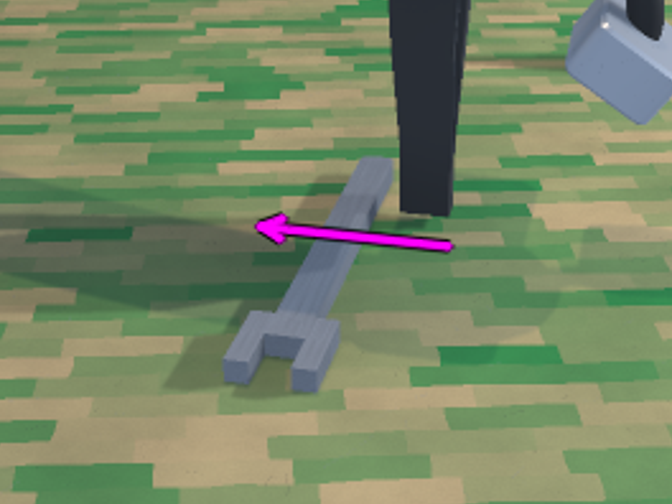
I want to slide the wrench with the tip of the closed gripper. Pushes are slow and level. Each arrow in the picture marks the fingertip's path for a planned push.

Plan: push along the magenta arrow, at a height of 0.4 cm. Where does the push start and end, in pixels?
From [448, 246] to [261, 226]

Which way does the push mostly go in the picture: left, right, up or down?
left

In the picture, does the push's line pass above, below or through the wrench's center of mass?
Above it

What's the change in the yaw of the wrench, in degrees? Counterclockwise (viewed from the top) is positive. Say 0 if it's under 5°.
33
